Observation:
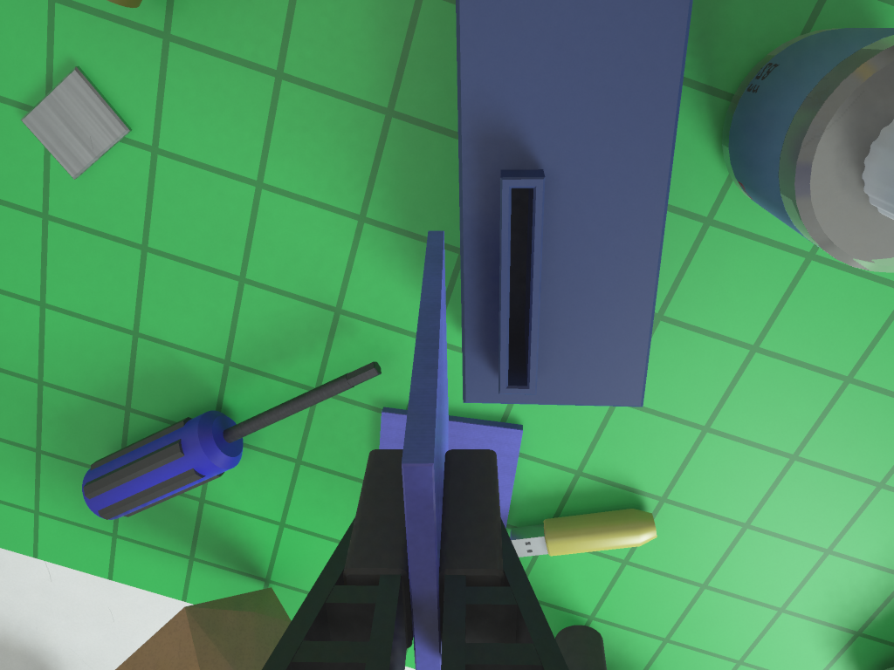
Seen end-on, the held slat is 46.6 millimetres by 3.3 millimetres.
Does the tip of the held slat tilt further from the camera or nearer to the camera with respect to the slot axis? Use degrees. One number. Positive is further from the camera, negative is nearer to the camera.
-2
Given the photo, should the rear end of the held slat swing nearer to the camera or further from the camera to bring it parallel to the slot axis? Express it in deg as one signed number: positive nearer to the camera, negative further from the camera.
+2
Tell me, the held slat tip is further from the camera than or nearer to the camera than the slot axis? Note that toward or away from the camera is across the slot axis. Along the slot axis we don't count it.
further
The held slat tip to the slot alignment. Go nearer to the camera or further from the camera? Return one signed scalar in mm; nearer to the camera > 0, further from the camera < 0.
+8
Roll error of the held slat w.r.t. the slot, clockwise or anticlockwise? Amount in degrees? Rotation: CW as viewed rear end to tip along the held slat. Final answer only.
0 degrees
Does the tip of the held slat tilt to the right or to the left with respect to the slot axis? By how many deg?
left, 5 degrees
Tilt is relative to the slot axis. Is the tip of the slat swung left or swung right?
It's swung left.
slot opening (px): [519, 294]
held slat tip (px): [439, 330]
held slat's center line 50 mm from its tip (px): [432, 477]
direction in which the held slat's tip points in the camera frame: [0.01, -0.46, 0.89]
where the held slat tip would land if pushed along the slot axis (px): [441, 319]
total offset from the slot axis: 19 mm
